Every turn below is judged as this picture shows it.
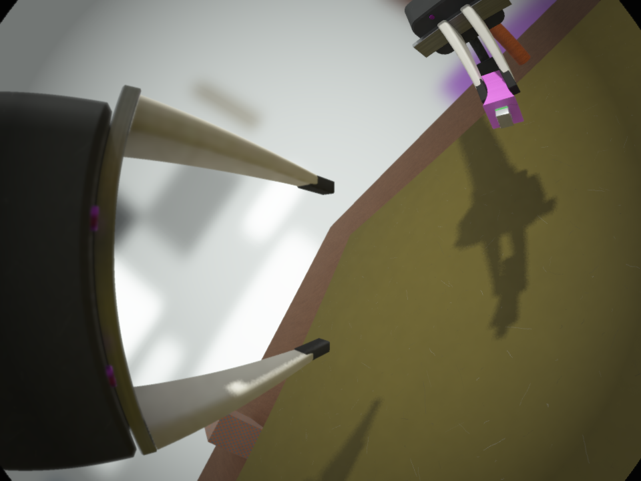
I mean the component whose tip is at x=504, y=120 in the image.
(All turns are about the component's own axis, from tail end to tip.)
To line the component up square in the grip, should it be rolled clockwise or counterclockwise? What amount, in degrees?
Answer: 7 deg counterclockwise

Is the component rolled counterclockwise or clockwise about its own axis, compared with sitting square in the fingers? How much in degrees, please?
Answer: 7 deg clockwise
